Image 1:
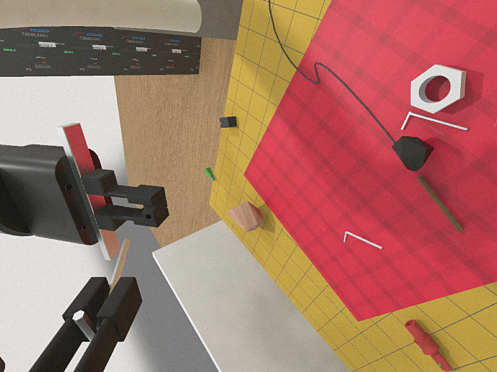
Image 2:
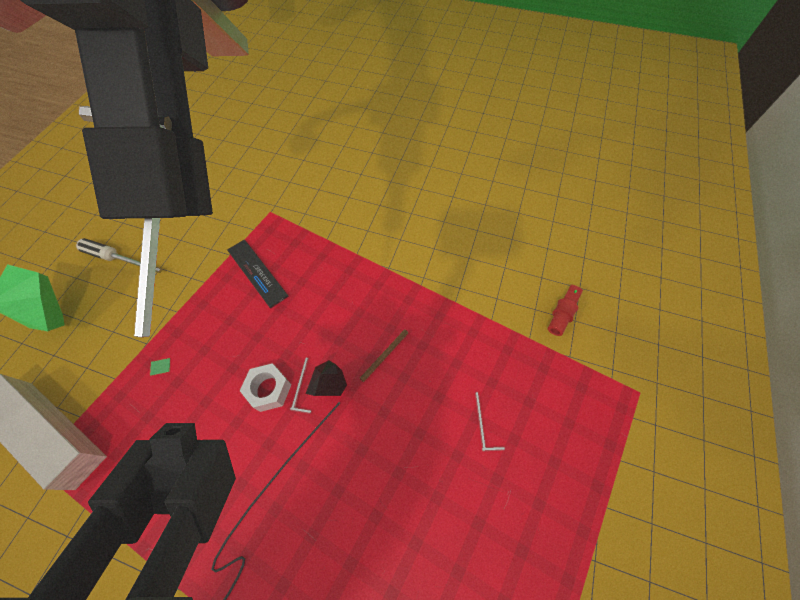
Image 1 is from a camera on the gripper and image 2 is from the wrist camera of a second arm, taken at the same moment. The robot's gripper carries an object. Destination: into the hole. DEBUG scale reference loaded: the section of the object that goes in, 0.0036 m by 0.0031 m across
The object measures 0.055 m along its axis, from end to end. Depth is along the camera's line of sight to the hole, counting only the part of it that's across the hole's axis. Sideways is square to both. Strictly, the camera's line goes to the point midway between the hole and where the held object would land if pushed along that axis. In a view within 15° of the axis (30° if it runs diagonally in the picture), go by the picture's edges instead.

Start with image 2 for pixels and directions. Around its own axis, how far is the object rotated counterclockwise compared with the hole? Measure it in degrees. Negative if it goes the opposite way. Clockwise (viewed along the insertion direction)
0
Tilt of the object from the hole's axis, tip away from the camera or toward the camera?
Toward
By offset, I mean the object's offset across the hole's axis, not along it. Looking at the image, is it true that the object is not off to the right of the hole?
Yes
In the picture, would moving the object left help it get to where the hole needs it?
No
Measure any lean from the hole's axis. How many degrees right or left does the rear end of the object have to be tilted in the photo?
12° left.
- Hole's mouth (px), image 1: [148, 216]
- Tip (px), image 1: [127, 240]
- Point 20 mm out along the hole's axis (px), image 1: [135, 235]
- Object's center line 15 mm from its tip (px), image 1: [120, 261]
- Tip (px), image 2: [142, 336]
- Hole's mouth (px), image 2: [172, 430]
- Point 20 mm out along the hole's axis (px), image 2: [161, 362]
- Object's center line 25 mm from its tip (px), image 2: [150, 237]
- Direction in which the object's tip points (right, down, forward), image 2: [-0.12, 0.99, 0.05]
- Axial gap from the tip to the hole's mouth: 27.7 mm
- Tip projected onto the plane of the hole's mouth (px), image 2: [159, 432]
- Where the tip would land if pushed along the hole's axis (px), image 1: [146, 213]
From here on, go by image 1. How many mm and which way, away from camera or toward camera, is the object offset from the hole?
1.7 mm toward the camera.
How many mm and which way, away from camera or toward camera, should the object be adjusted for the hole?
1.7 mm away from the camera.
